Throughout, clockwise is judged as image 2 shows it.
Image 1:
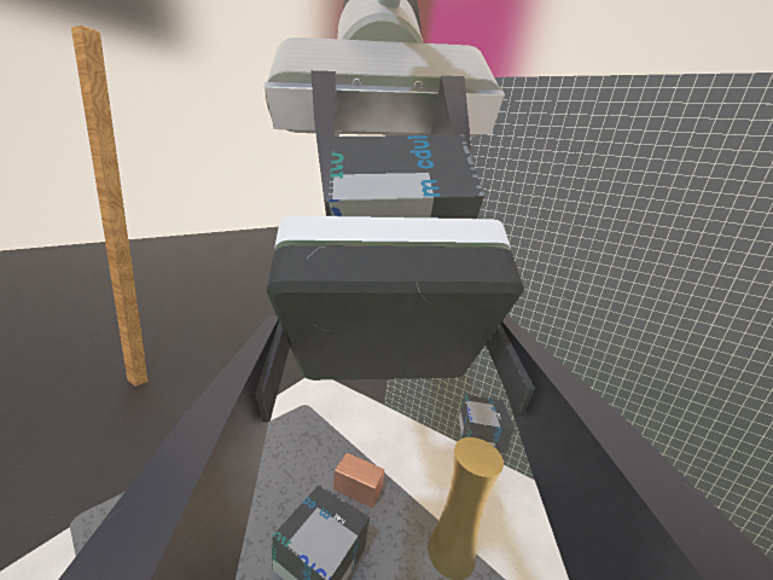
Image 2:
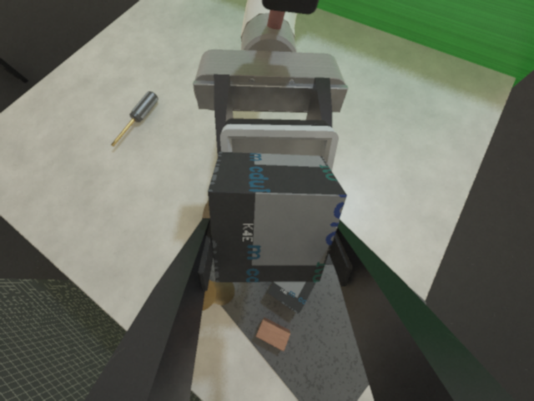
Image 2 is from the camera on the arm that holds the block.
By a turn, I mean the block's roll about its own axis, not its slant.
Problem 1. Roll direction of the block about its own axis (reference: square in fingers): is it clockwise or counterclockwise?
Clockwise
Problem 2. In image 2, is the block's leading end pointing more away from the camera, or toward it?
Away
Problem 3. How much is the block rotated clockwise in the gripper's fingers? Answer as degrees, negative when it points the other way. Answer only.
2
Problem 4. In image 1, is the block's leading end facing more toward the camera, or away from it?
Toward
